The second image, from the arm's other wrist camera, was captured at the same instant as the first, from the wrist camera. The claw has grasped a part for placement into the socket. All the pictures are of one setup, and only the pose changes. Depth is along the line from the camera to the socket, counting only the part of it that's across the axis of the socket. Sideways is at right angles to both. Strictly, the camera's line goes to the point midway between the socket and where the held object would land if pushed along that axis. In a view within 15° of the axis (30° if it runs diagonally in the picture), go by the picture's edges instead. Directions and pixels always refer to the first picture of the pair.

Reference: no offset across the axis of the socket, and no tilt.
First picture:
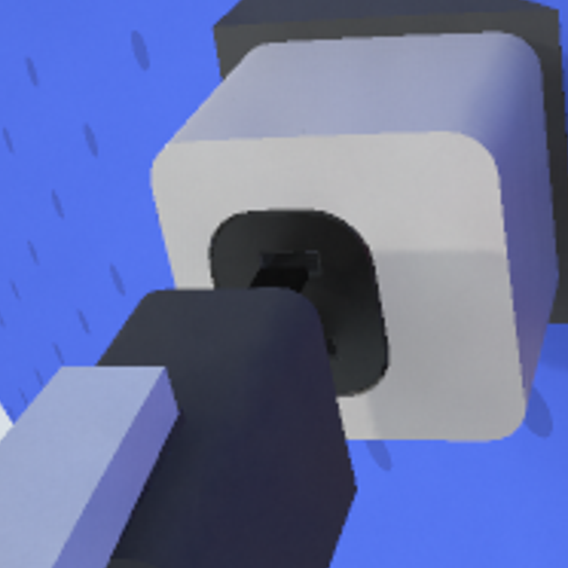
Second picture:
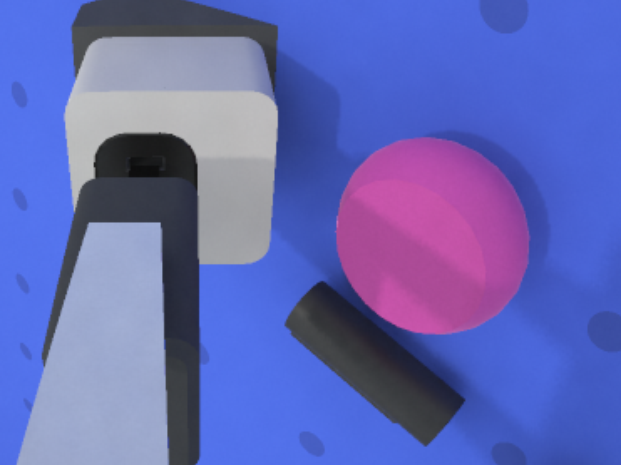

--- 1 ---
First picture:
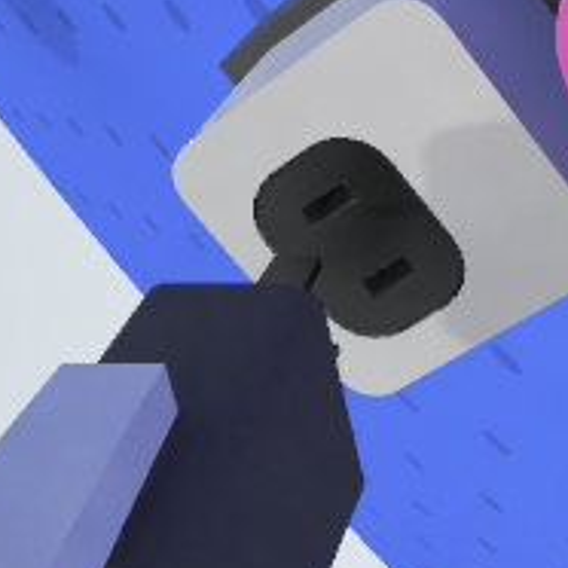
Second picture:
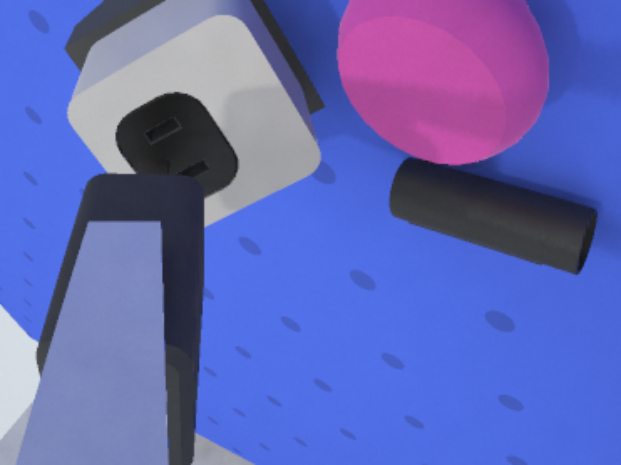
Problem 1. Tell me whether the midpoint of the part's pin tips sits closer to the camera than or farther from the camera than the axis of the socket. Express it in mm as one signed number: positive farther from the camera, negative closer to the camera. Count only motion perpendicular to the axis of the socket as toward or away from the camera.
5.4
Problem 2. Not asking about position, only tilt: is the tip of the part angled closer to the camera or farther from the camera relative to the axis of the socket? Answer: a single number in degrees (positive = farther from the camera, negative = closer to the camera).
-2.4
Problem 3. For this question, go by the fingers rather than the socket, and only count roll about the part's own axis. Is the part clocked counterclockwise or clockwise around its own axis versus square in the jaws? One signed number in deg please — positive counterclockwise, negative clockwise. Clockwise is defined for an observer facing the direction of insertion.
0.0
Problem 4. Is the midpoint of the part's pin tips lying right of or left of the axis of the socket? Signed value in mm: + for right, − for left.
-1.8
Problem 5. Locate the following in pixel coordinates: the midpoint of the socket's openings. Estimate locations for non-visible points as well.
x=357, y=241
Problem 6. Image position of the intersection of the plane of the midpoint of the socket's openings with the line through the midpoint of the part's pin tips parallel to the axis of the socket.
x=329, y=265

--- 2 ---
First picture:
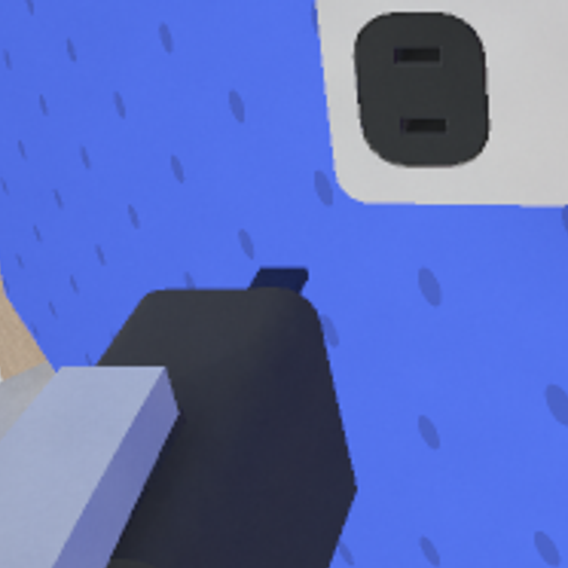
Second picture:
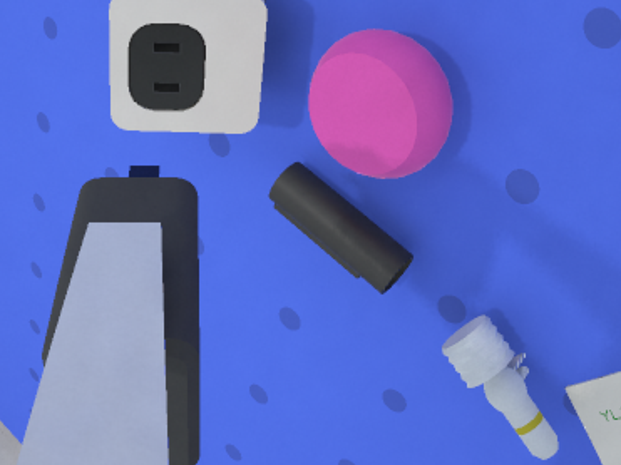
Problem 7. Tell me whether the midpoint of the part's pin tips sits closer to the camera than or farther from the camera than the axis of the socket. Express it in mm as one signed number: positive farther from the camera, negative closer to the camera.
4.3
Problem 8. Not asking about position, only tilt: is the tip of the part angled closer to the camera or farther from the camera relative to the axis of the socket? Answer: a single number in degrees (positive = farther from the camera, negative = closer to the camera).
0.0
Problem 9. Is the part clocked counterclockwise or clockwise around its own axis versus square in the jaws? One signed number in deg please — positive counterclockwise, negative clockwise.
0.0
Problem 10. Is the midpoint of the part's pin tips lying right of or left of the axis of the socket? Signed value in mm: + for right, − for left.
-0.1
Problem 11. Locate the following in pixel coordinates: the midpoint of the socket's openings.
x=421, y=91
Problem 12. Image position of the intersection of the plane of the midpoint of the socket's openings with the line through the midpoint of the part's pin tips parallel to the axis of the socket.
x=409, y=111

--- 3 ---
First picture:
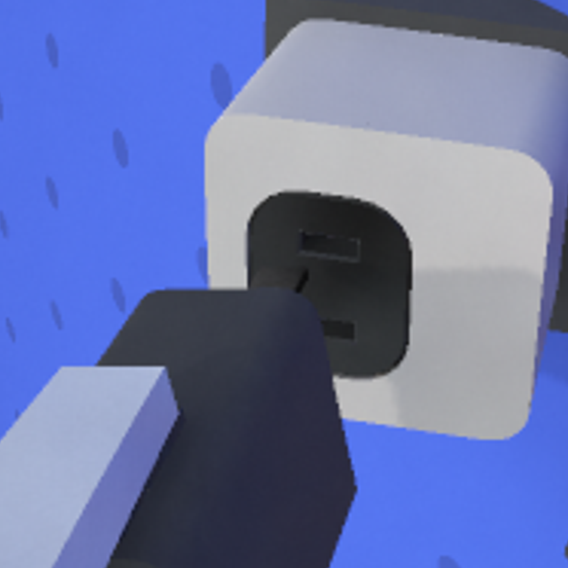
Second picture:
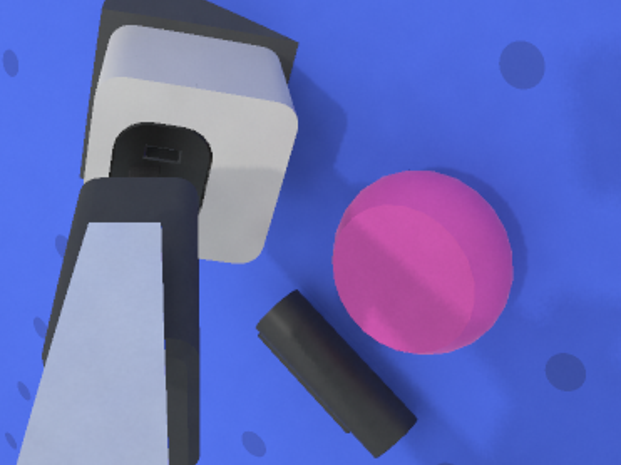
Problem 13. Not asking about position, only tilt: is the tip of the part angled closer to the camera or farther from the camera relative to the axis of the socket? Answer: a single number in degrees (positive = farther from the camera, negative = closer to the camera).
0.0
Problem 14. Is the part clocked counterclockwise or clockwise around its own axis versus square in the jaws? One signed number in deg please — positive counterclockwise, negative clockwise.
0.0
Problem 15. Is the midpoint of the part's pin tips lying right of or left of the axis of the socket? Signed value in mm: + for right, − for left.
-2.4
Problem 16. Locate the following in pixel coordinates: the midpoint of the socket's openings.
x=327, y=289
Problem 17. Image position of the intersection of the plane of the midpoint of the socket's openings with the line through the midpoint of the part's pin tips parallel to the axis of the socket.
x=309, y=286
